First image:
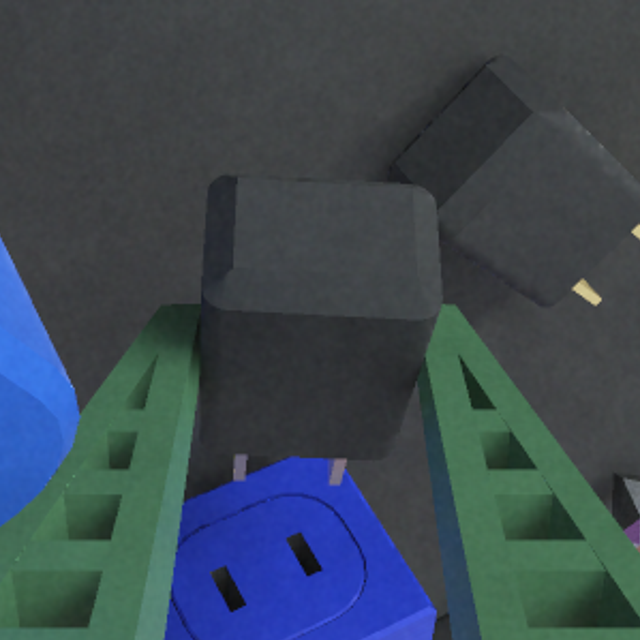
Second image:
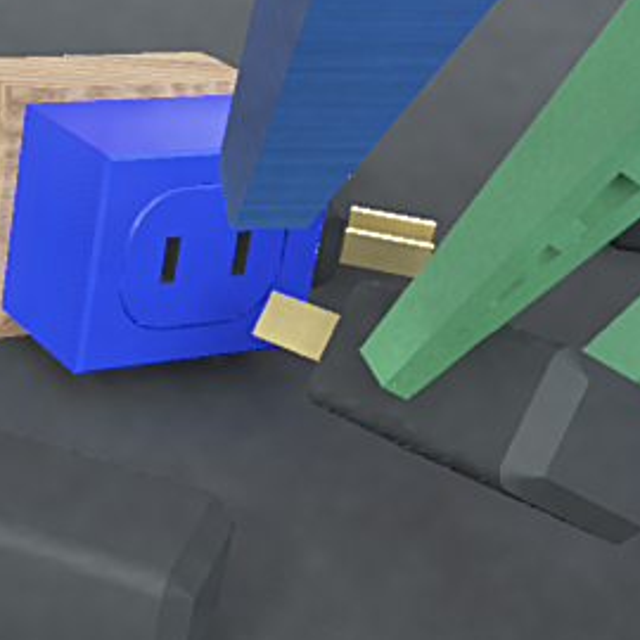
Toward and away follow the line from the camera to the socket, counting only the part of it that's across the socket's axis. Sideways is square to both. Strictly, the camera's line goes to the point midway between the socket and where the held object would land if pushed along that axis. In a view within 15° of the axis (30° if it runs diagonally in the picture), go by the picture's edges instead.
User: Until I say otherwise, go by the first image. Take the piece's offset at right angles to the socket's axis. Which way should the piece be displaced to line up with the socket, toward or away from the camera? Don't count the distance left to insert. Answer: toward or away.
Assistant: toward
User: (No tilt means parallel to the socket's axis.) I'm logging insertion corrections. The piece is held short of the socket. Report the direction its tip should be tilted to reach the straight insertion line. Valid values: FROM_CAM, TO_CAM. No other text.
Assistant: TO_CAM
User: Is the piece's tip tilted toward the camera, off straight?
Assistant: No.
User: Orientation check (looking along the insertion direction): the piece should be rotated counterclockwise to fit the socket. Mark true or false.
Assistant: True
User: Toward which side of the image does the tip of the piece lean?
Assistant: Left
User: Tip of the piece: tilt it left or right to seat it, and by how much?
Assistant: Right by 4°
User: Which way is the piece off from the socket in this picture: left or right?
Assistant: right
